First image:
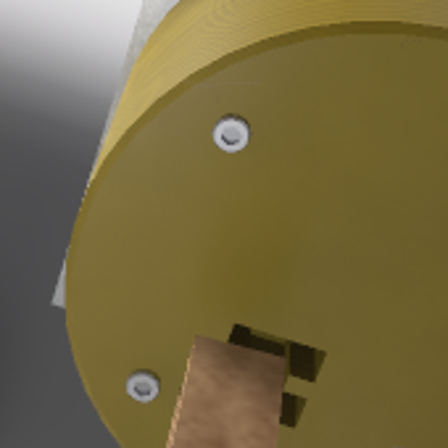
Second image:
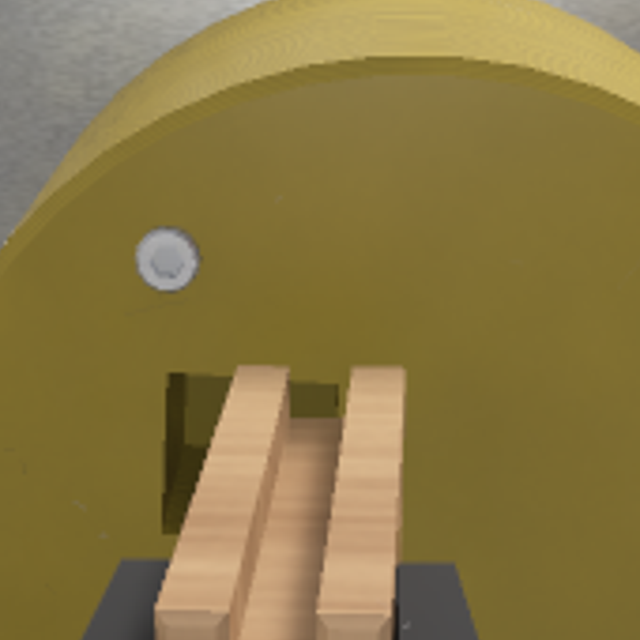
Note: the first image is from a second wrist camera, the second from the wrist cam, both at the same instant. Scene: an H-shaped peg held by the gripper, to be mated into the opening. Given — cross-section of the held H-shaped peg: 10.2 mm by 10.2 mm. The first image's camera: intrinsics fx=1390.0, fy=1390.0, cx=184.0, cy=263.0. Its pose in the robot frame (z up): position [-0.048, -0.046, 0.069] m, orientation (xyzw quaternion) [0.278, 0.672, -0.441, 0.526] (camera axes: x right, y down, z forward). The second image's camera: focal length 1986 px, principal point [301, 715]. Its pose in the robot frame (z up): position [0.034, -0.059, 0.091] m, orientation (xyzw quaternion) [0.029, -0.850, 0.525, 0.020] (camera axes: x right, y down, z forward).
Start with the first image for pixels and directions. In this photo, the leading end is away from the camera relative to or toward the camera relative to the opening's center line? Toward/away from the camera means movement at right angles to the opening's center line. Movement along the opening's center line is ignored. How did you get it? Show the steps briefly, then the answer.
The first image: leading end at [230, 380], opening at [265, 376]
The second image: leading end at [321, 444], opening at [248, 460]
Let g be the gap along the axis, d the offset away from the first image's camera, and s the offset to the right in the first image
s ≈ -4.0 mm
In the first image it looks 0.8 mm out along the axis: 0.53 g + 0.85 d + 0.02 s = 0.8
In the second image it looks 4.3 mm across the axis (right is positive): -0.94 d + 0.33 s = 4.3
Solving: g = 11.2 mm, d = -6.0 mm
=> toward

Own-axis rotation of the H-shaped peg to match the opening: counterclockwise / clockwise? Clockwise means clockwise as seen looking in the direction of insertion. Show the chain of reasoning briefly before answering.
Across its leading end, its midline runs from [190, 370] to [270, 391]
Matched to the opening, that would run from [191, 368] to [269, 393]
So it's rolled about 4° counterclockwise
=> clockwise

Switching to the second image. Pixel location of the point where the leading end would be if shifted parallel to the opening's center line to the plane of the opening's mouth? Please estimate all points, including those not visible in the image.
[325, 390]

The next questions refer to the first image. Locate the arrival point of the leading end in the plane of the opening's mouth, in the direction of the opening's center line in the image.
[236, 330]

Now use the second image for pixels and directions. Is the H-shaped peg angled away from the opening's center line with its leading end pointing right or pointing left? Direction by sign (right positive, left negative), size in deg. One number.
2

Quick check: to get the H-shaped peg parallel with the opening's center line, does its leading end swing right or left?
left
